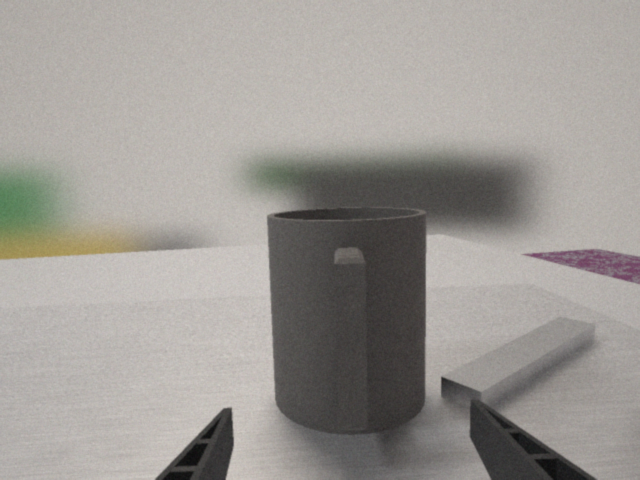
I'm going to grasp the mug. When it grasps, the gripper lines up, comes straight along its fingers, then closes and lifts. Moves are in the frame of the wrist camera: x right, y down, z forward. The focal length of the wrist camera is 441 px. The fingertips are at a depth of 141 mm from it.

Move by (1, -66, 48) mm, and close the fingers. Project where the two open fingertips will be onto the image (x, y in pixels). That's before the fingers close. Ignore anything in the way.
(257, 224) and (434, 219)

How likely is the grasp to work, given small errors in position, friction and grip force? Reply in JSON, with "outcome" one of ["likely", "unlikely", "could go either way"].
{"outcome": "unlikely"}

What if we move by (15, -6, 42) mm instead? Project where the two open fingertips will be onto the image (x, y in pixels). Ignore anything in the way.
(289, 368) and (472, 362)

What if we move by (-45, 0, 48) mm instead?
(150, 378) and (327, 372)

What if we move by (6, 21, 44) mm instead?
(267, 430) and (447, 424)

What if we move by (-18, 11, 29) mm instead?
(199, 422) and (397, 416)
